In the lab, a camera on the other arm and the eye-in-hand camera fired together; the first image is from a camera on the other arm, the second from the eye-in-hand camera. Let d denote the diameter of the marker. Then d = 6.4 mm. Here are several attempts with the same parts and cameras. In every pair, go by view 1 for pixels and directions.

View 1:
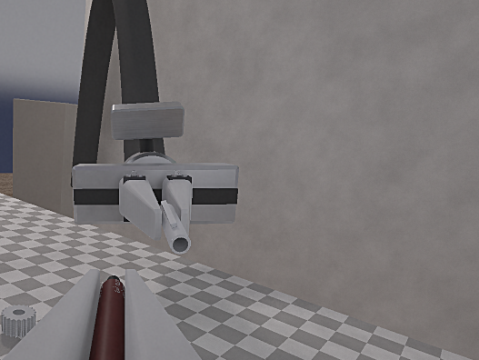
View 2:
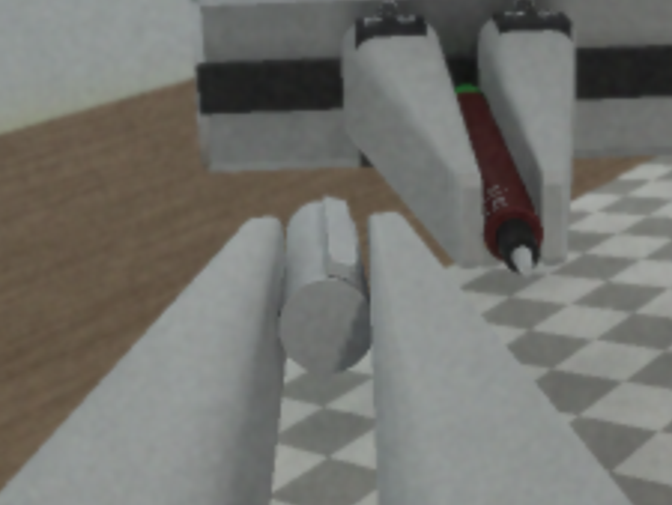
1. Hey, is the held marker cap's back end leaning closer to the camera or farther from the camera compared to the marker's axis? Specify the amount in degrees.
8° closer
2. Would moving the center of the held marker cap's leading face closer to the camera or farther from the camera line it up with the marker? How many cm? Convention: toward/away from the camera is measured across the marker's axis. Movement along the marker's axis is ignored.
0.51 cm farther
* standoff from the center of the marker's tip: 1.28 cm

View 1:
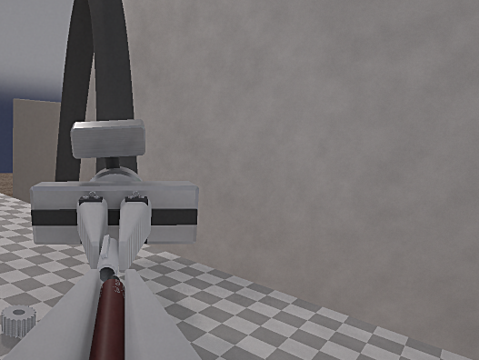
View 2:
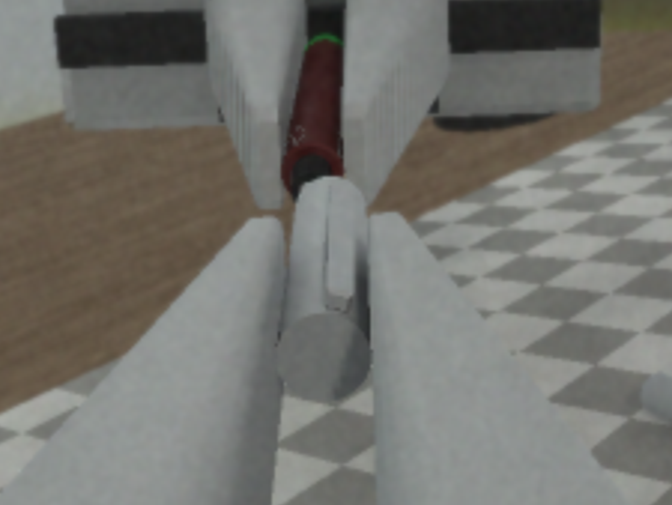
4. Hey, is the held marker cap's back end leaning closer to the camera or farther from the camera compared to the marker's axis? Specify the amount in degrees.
0°
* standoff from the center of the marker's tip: 0.25 cm

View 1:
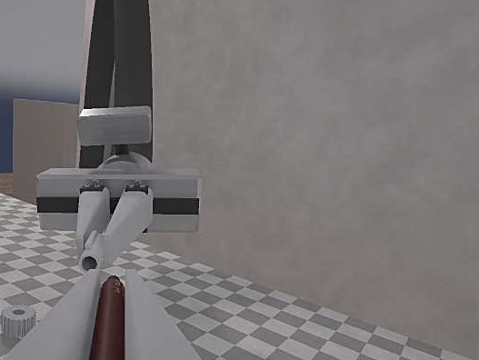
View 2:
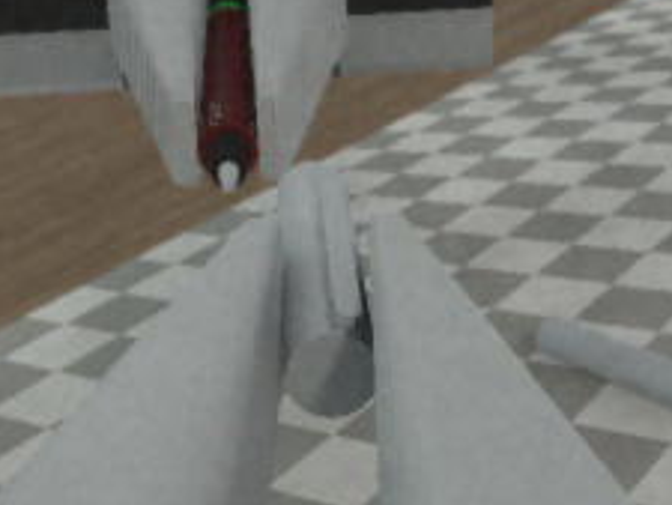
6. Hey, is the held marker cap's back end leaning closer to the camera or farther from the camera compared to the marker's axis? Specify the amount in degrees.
2° farther
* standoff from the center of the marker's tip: 1.19 cm

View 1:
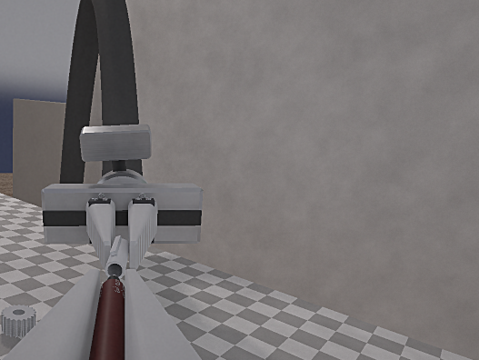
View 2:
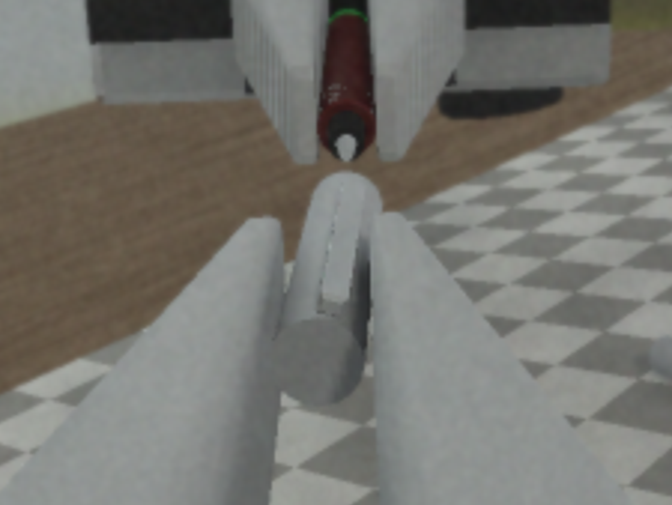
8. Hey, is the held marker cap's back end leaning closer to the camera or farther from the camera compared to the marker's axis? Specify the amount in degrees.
1° farther
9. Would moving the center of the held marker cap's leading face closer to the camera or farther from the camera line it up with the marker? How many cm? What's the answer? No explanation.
0.26 cm closer
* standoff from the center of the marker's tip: 1.68 cm

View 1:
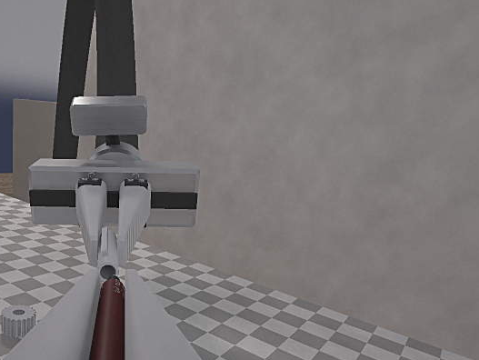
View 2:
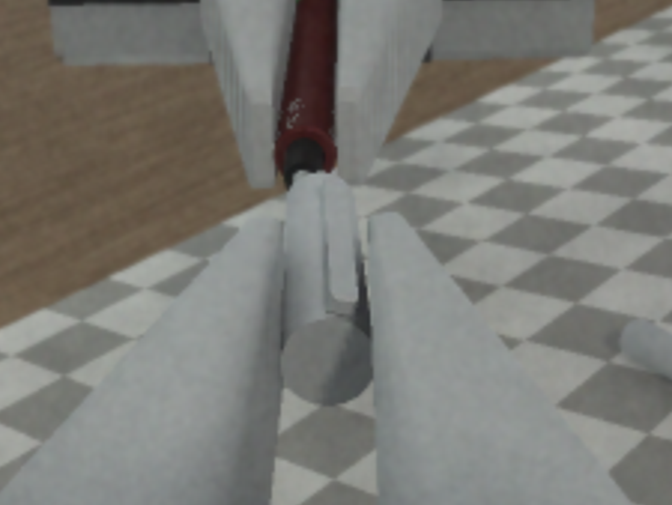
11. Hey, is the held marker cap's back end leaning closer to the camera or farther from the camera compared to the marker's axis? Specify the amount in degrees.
4° closer
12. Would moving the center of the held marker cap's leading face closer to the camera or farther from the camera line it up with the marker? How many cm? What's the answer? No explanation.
0.03 cm farther
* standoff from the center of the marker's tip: 0.45 cm

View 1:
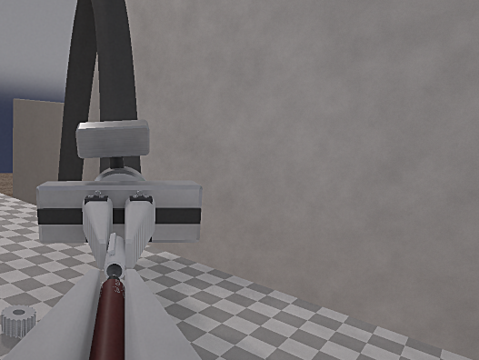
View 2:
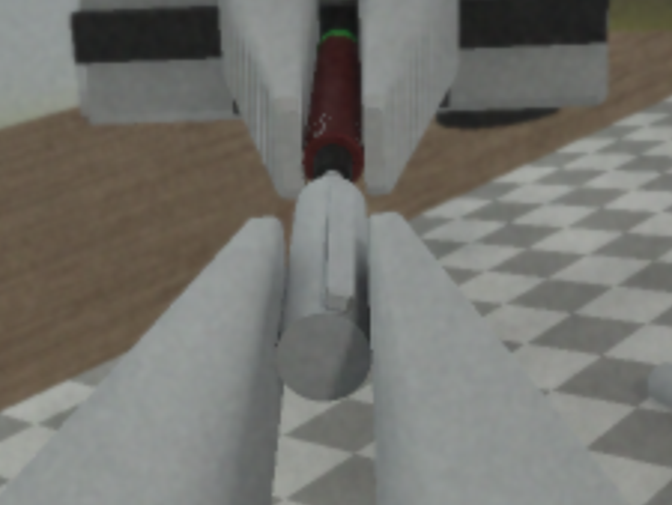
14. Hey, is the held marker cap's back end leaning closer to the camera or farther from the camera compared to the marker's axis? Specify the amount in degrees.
0°
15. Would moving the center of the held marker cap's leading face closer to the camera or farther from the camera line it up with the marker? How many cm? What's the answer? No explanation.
0.00 cm
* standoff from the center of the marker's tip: 0.80 cm
